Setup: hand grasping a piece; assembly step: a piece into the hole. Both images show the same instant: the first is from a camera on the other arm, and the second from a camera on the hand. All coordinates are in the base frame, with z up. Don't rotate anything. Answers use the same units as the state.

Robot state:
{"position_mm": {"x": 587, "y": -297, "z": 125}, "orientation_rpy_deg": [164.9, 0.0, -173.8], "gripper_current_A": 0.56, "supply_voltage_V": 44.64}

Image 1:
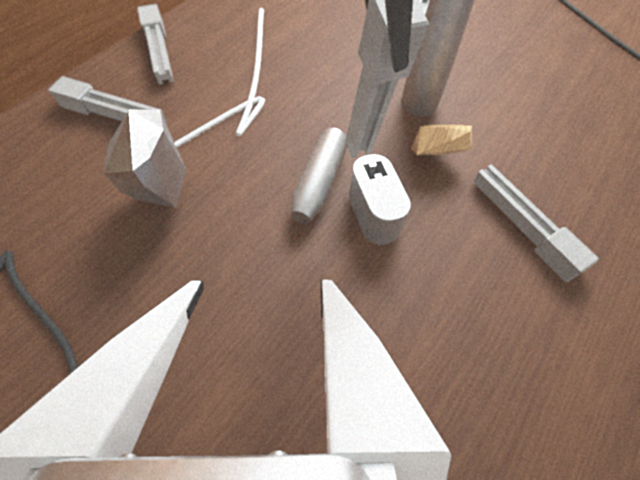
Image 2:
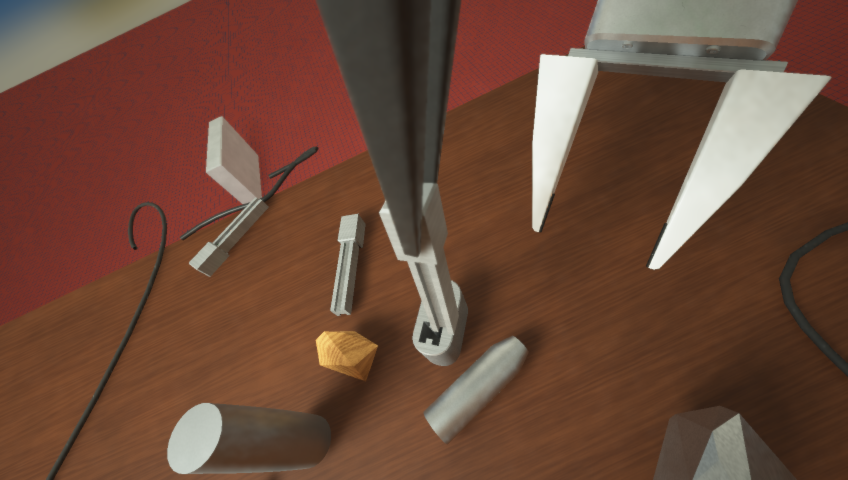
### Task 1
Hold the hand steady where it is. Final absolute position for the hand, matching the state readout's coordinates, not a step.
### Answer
{"x": 587, "y": -297, "z": 125}
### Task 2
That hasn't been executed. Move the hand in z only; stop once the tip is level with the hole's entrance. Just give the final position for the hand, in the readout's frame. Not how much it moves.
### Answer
{"x": 587, "y": -297, "z": 99}
